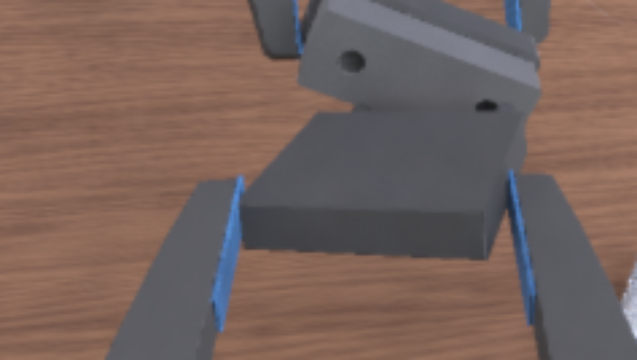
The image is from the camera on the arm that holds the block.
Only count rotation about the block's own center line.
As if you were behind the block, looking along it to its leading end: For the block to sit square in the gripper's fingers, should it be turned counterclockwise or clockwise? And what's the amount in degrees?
Clockwise, 6°
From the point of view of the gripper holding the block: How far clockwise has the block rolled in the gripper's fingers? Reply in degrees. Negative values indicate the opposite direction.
-6
